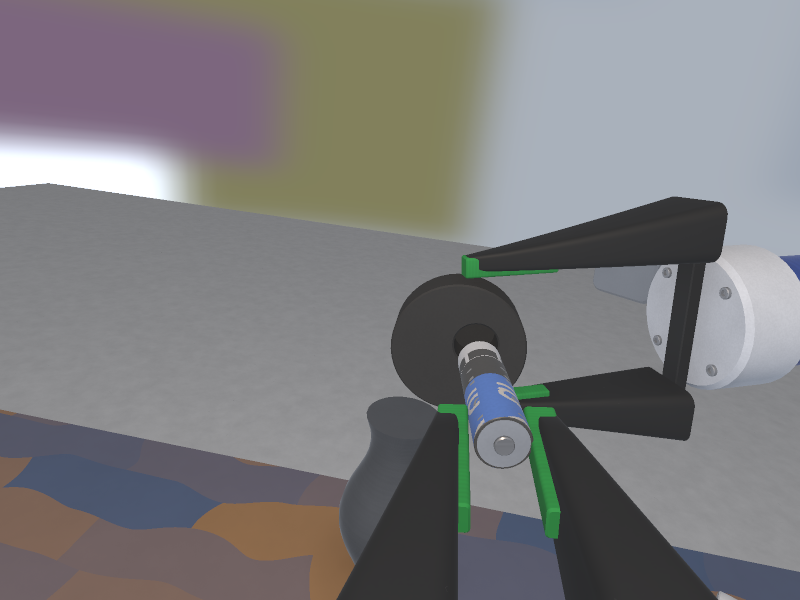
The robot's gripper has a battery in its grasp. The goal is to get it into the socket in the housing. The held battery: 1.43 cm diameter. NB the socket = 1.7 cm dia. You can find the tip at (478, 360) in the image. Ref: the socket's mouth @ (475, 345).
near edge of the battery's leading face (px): (476, 341)
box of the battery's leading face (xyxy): [457, 340, 500, 379]
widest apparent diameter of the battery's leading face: 42 px
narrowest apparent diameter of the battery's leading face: 39 px
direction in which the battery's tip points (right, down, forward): [0.03, -0.28, 0.96]
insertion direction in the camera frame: [0.10, -0.30, 0.95]
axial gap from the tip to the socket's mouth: 0.023 m

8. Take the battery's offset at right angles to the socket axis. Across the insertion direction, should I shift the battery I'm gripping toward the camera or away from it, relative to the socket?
I should shift it away from the camera.

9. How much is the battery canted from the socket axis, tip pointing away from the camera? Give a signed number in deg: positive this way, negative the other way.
1

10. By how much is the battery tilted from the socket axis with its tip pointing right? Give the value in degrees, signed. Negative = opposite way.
-4

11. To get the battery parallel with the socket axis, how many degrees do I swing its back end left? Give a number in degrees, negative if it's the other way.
4
